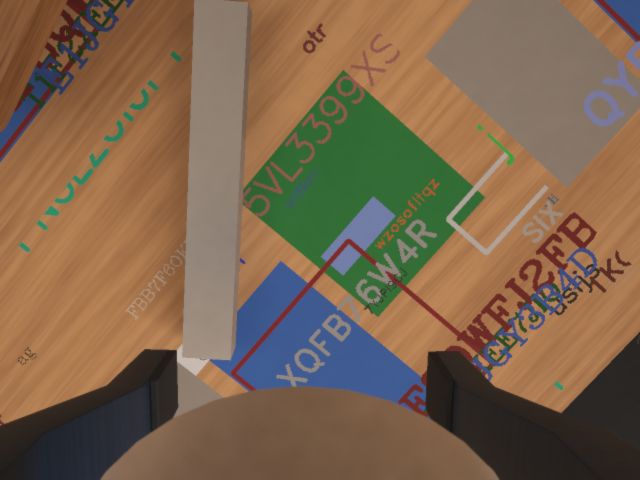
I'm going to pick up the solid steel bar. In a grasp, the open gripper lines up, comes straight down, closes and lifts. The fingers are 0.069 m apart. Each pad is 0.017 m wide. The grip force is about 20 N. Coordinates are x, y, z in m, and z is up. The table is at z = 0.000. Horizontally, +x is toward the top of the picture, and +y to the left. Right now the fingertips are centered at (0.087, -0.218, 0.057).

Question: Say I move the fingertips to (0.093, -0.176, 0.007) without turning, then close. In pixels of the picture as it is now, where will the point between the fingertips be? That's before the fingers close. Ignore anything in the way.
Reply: (186, 310)

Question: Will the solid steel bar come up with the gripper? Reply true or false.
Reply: true
